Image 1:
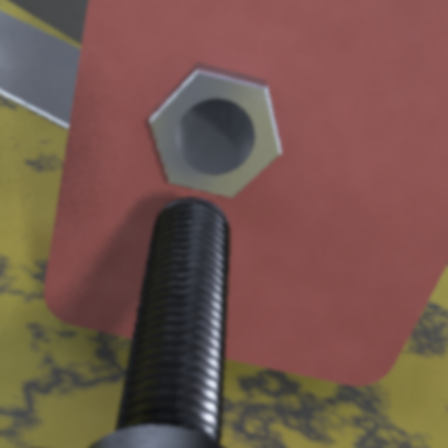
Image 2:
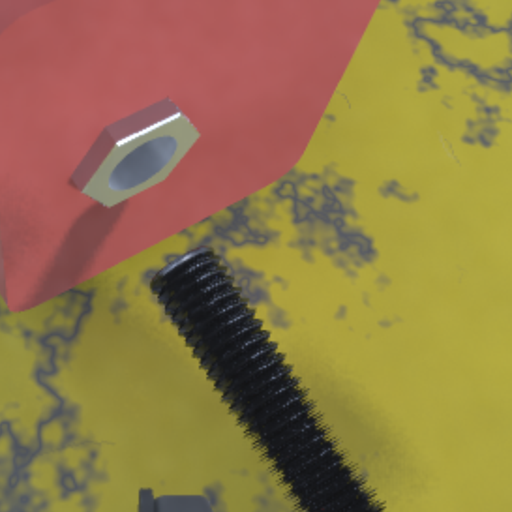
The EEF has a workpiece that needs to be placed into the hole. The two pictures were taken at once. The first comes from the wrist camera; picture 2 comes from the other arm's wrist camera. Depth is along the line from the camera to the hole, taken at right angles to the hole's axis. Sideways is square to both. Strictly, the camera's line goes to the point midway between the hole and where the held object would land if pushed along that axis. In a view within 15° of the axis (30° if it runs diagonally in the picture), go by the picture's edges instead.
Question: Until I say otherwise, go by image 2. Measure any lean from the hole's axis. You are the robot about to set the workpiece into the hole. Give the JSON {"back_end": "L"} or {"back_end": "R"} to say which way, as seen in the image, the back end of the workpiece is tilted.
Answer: {"back_end": "L"}
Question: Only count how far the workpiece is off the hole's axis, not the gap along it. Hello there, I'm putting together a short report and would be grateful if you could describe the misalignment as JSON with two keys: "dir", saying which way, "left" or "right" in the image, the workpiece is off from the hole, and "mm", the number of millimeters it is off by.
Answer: {"dir": "left", "mm": 6}
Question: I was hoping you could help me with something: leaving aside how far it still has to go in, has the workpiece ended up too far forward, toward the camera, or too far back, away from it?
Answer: back
